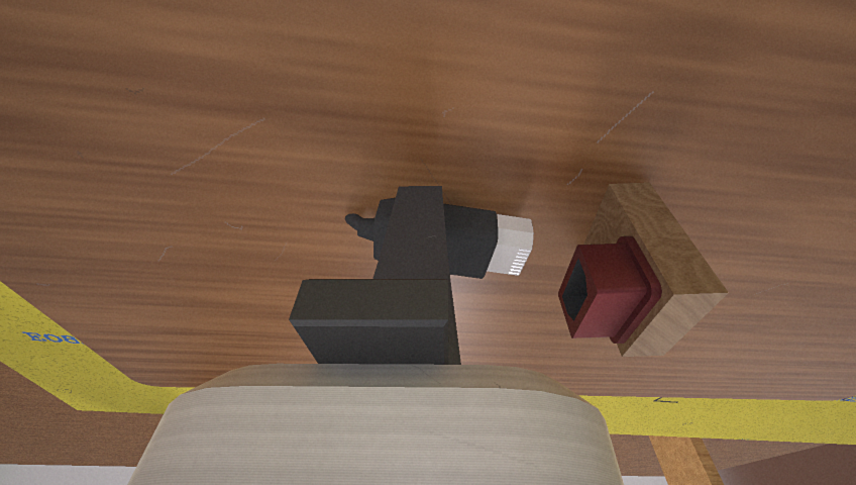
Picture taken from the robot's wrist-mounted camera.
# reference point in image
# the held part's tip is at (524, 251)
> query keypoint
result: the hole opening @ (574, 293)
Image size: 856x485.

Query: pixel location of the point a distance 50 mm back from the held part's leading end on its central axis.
(378, 230)

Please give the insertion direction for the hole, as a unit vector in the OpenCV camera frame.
[1.00, -0.04, -0.01]

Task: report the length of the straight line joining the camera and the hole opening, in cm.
11.4 cm

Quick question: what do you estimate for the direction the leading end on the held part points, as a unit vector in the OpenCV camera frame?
[0.99, 0.14, 0.04]

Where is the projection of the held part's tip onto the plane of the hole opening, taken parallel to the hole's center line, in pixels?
(558, 249)

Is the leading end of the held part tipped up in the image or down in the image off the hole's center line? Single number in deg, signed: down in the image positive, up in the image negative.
10

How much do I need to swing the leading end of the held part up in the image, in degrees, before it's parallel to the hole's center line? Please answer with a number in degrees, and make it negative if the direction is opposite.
10

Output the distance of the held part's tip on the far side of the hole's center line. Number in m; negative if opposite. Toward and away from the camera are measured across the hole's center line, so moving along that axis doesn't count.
0.0115

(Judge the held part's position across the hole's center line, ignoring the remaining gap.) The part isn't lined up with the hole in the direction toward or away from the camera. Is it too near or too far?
Too far

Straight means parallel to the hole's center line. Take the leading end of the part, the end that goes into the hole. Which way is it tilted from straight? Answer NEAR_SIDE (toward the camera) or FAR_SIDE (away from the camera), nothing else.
FAR_SIDE

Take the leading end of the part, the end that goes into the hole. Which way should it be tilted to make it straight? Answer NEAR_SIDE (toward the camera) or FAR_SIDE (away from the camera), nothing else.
NEAR_SIDE

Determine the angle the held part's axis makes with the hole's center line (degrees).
11 degrees
